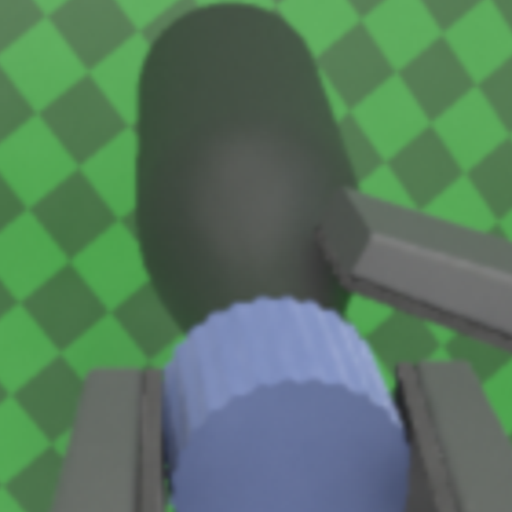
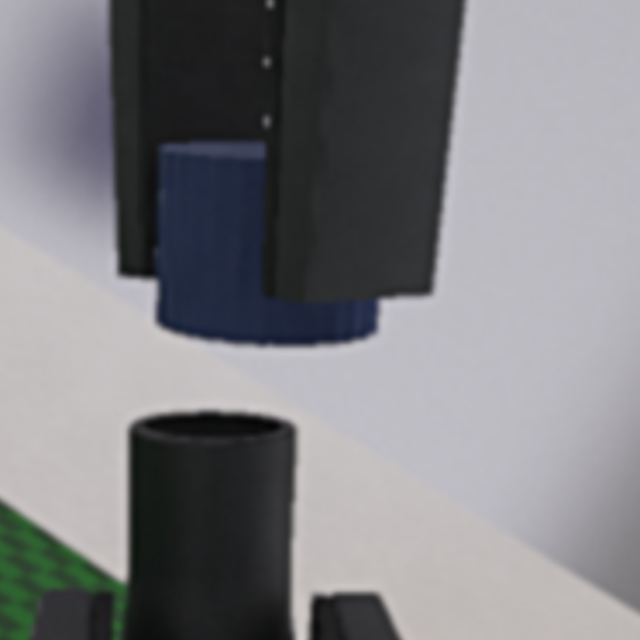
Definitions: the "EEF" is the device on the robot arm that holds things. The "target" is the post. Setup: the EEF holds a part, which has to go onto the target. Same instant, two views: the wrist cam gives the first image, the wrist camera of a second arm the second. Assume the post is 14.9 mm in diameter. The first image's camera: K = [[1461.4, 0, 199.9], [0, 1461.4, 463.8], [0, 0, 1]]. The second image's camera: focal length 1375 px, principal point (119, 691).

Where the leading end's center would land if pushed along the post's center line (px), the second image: (262, 415)
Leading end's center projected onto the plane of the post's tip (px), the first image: (262, 357)
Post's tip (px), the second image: (212, 424)
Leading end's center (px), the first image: (268, 399)

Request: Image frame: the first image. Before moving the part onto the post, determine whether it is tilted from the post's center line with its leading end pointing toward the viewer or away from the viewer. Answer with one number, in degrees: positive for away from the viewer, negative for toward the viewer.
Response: -1

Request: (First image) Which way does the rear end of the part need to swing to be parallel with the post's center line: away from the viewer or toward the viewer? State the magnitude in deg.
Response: Toward, 1 degree
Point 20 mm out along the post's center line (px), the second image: (218, 182)

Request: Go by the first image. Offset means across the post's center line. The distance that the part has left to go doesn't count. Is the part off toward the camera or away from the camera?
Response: toward the camera

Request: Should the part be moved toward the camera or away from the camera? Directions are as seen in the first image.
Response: away from the camera
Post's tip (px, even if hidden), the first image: (281, 415)
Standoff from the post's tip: 8.0 mm

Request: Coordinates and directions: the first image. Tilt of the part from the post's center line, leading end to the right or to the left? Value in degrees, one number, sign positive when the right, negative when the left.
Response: -4

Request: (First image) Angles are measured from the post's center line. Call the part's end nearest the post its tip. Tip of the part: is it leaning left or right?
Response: Left.
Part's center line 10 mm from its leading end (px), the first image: (285, 458)
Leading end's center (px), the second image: (265, 325)
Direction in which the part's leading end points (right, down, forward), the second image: [-0.02, 0.90, 0.43]

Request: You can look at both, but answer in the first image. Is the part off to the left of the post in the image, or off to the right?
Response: It's off to the left.

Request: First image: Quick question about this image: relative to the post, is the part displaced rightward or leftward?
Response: It's displaced leftward.
